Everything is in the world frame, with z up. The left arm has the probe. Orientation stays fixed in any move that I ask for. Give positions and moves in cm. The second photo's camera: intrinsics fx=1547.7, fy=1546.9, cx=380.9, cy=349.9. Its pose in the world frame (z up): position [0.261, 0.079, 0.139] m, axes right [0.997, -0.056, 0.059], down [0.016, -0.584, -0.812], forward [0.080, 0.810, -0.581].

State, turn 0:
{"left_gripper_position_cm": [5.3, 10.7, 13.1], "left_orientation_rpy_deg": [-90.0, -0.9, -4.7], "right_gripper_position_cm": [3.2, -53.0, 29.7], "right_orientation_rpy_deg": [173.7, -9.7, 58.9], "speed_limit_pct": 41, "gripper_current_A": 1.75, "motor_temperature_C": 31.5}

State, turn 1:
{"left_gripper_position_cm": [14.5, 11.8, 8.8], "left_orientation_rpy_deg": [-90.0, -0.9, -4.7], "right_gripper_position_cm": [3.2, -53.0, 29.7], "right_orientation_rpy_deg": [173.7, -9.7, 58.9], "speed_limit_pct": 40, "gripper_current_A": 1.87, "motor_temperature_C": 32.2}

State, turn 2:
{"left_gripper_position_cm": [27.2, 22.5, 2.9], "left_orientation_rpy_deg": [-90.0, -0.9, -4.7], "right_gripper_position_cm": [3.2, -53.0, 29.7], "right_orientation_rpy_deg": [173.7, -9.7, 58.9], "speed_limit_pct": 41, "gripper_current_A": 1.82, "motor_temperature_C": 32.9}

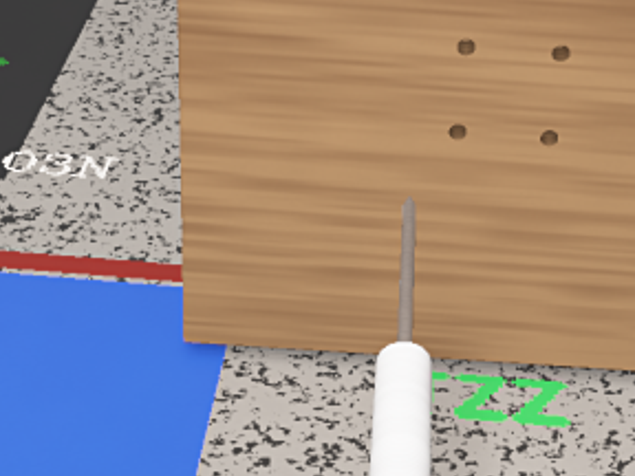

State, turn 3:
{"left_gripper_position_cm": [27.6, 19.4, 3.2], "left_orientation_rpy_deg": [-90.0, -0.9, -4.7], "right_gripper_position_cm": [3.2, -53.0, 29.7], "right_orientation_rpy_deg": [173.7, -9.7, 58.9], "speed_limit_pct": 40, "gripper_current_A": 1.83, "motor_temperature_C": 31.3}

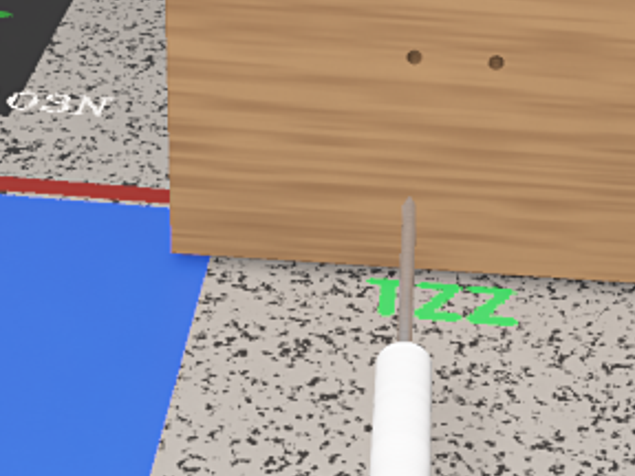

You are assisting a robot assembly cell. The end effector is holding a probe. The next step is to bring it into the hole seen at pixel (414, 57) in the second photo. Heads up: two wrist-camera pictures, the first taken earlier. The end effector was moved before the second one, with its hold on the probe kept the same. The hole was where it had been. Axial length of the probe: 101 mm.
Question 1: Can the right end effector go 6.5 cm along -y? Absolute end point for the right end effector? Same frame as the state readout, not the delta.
[3.2, -59.5, 29.7]

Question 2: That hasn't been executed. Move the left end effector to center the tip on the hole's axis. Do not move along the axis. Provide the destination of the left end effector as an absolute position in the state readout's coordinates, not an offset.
[27.6, 19.4, 3.4]

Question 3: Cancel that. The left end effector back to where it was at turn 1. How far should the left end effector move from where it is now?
[-13.1, -7.6, 5.6]

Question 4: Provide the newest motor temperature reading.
31.3 C
